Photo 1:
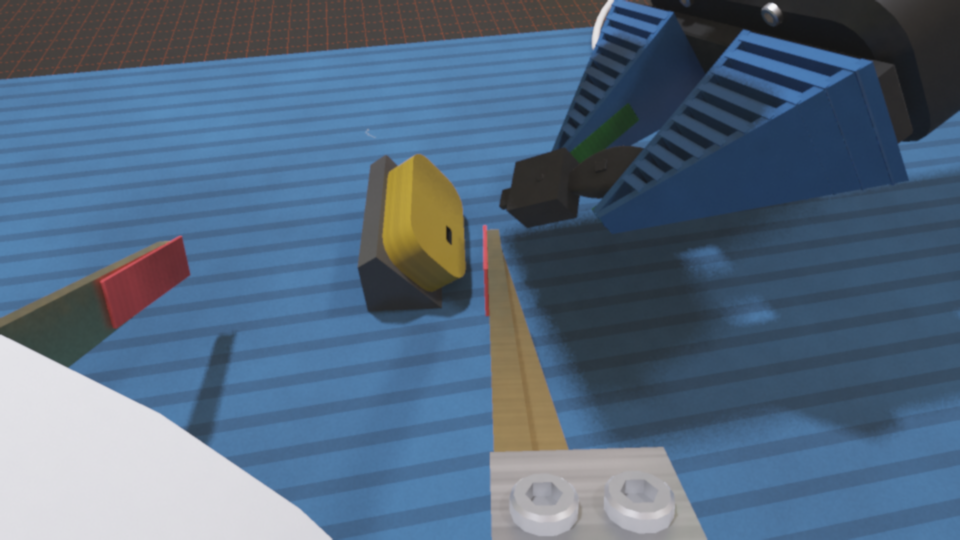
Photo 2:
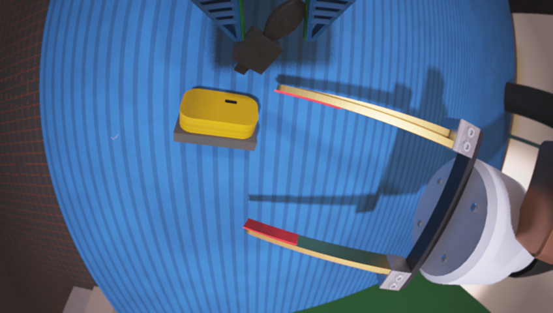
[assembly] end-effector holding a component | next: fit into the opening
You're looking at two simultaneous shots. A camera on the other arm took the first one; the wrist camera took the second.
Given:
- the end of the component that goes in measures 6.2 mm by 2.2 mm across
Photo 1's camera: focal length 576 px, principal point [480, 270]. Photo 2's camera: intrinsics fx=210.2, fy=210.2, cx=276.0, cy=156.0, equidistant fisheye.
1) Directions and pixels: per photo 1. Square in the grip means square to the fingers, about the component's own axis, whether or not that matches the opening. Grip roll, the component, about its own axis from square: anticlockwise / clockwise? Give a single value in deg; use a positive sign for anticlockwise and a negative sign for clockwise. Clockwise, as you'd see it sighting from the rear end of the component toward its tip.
15

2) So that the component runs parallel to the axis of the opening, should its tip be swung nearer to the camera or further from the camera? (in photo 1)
Nearer

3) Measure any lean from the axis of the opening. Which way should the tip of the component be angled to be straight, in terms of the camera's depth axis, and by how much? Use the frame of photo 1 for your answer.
Toward the camera, 18°

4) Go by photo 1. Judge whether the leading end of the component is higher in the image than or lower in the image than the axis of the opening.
Higher

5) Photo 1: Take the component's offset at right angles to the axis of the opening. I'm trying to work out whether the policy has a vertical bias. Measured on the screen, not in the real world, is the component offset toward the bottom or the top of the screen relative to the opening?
Top

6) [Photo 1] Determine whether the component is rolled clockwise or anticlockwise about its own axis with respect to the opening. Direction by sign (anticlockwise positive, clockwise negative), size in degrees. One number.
7

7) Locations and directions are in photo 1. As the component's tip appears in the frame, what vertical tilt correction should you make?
Tip tilted down

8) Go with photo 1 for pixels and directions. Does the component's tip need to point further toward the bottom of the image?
Yes

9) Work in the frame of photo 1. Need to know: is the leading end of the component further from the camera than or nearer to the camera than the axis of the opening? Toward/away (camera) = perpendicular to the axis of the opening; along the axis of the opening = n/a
Nearer

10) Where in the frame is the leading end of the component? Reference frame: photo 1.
[502, 199]

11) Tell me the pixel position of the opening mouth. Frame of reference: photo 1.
[449, 235]

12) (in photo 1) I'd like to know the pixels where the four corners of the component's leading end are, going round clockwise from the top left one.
[502, 189], [506, 192], [502, 210], [498, 207]

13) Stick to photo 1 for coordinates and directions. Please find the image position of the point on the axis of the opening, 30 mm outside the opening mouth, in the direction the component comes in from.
[531, 188]

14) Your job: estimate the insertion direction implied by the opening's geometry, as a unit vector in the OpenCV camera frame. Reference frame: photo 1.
[-0.81, 0.42, 0.40]

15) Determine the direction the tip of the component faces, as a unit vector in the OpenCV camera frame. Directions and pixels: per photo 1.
[-0.77, 0.12, 0.63]

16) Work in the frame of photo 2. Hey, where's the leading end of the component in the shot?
[238, 71]

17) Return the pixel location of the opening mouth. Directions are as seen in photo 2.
[231, 101]

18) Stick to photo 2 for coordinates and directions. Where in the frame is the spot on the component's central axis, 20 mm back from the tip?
[263, 42]

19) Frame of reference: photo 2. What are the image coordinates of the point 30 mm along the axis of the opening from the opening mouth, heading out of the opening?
[243, 54]

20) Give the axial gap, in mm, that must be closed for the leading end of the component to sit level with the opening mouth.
21 mm

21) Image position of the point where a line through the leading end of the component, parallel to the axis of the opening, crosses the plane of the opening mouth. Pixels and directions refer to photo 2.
[230, 103]

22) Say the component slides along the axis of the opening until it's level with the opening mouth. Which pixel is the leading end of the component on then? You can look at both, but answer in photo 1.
[445, 232]

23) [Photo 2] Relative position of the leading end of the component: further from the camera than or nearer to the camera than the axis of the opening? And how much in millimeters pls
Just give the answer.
2 mm nearer

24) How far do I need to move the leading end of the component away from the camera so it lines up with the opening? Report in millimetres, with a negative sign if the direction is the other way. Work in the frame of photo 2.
2
